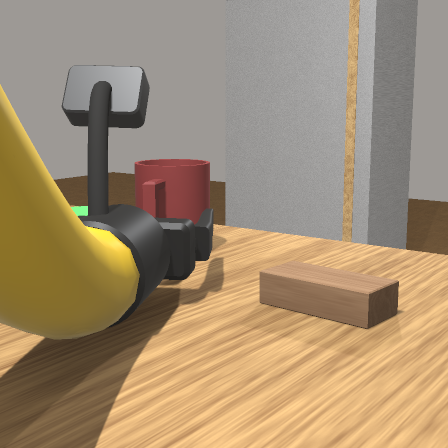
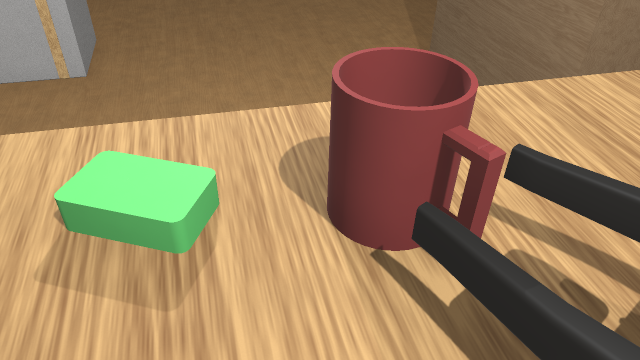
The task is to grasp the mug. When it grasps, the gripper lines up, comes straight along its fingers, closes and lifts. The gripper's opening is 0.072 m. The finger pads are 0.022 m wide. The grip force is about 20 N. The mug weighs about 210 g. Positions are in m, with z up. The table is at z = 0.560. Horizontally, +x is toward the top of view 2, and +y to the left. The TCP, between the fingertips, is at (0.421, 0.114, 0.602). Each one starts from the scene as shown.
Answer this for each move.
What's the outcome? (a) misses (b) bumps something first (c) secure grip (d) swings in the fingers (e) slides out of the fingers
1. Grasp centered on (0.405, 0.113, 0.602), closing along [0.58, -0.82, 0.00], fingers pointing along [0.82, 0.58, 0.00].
c
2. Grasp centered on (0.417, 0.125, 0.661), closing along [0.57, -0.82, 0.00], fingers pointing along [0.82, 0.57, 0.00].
a
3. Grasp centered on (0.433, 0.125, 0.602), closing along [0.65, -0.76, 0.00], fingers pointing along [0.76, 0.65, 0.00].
c
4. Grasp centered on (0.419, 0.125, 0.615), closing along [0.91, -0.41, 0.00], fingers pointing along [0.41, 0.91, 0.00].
c
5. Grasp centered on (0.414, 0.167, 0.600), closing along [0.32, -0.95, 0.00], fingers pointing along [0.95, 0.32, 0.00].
b
